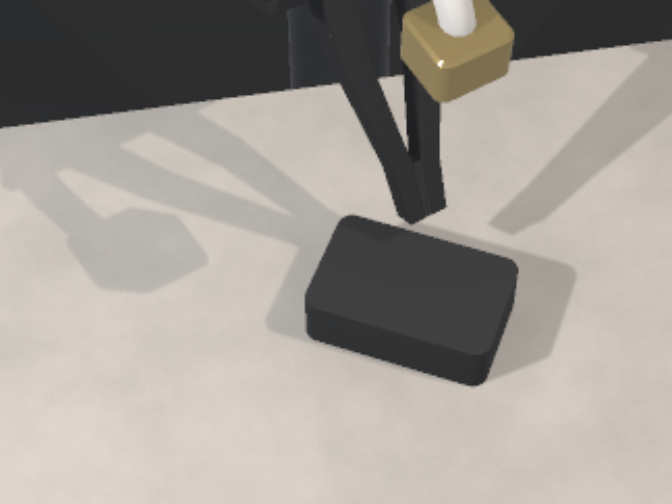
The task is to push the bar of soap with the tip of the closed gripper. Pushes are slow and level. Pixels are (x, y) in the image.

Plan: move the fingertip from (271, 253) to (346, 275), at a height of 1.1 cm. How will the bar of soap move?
It slides along with almost no turn.

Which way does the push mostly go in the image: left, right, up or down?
right
